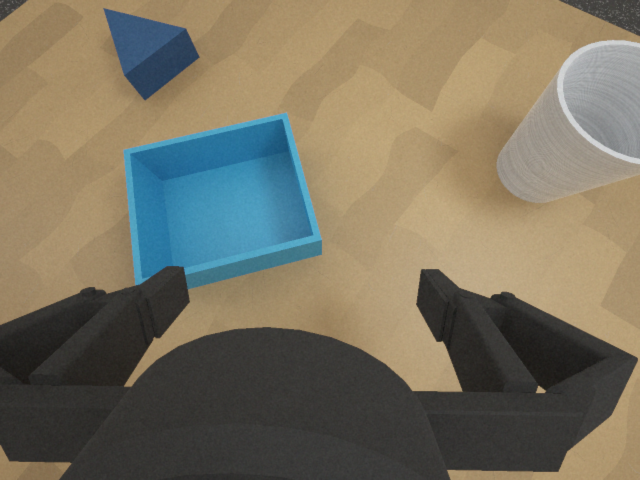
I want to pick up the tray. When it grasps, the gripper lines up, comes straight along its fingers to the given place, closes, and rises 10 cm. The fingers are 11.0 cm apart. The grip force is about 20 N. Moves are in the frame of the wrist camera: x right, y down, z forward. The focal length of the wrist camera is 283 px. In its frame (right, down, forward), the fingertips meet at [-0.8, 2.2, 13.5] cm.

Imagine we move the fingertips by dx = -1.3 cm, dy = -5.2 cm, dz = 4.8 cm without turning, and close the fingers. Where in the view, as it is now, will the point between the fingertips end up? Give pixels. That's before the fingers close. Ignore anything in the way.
[286, 193]

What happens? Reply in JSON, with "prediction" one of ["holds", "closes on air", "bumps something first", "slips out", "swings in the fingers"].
{"prediction": "holds"}

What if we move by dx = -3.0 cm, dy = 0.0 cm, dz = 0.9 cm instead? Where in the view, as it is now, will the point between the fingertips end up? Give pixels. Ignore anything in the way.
[245, 282]

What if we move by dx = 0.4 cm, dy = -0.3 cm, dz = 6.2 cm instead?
[314, 266]

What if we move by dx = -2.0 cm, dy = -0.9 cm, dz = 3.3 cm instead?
[272, 261]

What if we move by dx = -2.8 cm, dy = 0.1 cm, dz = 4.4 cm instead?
[261, 275]
